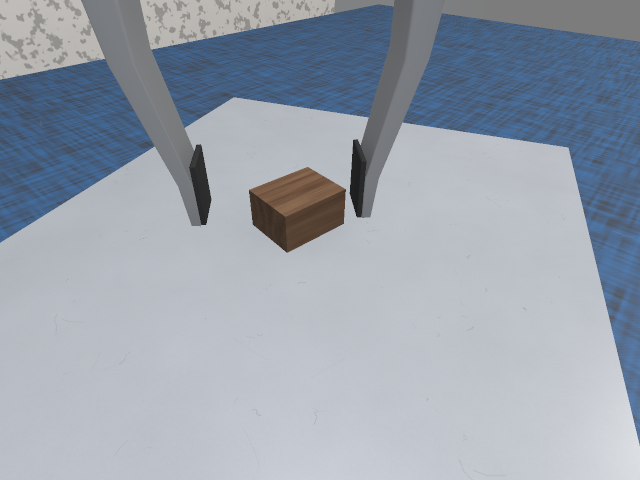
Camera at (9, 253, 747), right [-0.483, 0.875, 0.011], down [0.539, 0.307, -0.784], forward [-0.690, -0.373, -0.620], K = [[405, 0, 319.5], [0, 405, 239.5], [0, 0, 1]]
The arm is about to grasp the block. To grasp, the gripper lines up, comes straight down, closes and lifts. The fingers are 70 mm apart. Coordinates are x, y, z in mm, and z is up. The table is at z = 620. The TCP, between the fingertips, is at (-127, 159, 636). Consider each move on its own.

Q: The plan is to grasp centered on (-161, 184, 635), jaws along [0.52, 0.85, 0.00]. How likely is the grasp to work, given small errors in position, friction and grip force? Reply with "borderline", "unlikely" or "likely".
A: unlikely

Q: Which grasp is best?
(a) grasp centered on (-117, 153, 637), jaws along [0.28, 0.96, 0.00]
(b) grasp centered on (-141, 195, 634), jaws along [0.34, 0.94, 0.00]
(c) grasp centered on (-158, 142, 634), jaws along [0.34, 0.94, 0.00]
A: (a)

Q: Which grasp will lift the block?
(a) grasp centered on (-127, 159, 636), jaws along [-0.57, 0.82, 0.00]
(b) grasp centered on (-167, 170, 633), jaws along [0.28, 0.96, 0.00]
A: (a)

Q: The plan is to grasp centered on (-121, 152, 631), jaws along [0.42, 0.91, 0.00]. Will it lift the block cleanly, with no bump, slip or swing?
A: Yes.

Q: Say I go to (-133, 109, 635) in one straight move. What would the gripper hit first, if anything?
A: The block

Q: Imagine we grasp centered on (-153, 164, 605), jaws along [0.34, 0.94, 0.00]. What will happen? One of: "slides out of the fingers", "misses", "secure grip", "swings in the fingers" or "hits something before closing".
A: hits something before closing

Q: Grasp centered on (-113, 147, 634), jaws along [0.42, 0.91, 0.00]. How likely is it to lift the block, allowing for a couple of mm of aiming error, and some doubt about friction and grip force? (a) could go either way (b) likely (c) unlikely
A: a

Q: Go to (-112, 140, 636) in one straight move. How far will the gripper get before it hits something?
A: About 3 mm
